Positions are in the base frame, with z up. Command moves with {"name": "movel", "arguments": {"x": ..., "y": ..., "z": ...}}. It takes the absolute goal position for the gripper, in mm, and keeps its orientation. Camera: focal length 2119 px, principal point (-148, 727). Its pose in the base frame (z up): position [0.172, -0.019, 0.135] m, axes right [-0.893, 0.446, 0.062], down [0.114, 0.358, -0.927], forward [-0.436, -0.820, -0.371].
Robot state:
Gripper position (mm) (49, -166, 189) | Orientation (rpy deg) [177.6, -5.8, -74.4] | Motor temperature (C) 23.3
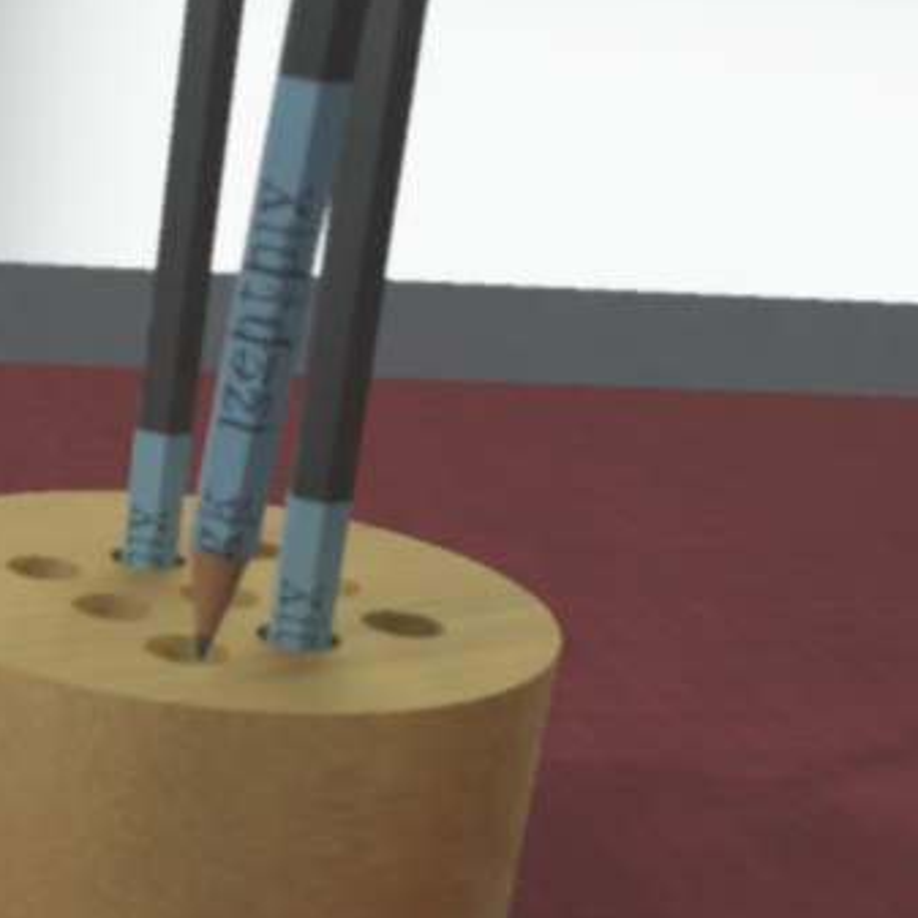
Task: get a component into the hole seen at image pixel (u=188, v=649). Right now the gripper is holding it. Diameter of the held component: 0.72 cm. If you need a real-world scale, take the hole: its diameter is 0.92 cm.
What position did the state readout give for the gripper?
(49, -166, 189)

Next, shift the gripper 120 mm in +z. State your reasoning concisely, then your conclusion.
Now at (49, -166, 189)
Move by (0, 0, 120)
x: 49 + 0 = 49
y: -166 + 0 = -166
z: 189 + 120 = 309
Answer: {"name": "movel", "arguments": {"x": 49, "y": -166, "z": 309}}
